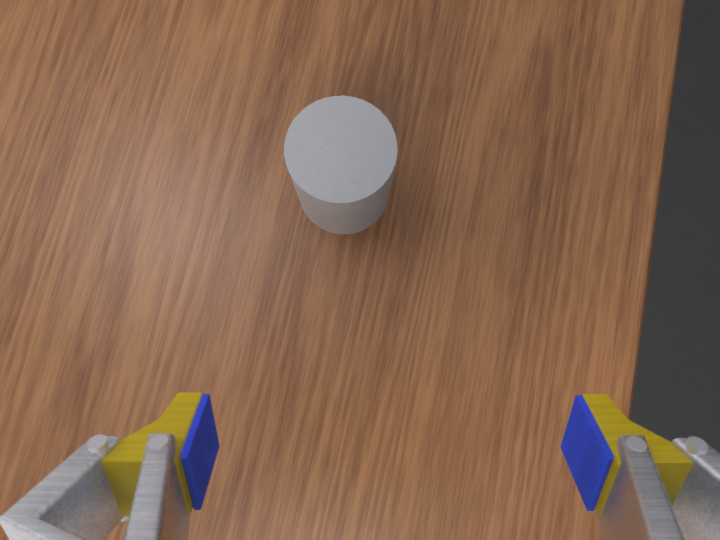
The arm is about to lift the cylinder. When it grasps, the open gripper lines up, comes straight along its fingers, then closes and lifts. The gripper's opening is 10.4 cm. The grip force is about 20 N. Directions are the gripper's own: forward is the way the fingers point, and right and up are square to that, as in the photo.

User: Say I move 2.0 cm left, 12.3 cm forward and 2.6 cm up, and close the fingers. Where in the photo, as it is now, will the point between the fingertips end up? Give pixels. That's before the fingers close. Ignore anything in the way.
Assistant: (337, 184)

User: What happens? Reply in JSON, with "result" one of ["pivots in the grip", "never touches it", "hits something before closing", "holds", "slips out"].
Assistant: {"result": "holds"}
